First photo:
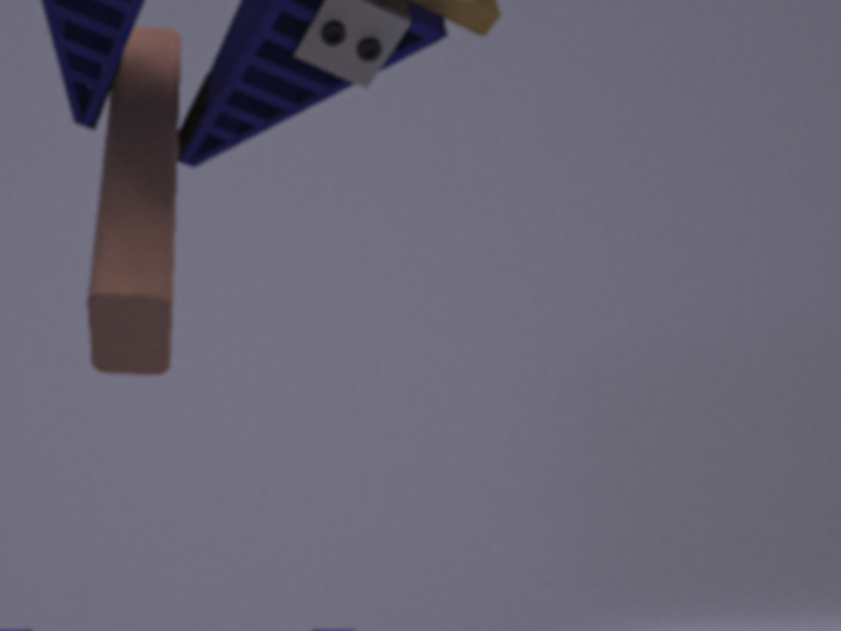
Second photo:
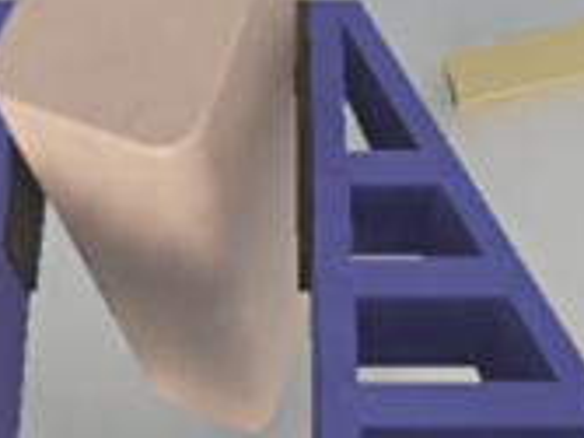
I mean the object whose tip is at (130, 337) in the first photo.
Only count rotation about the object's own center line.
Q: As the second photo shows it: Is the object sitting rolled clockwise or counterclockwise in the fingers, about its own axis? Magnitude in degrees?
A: clockwise, 19.4°

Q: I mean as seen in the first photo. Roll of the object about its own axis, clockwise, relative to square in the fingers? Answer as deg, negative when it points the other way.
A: -19.4

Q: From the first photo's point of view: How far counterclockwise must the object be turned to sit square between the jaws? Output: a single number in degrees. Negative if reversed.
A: -19.4

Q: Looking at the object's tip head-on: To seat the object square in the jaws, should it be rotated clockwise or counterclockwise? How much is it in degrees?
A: clockwise, 19.4°
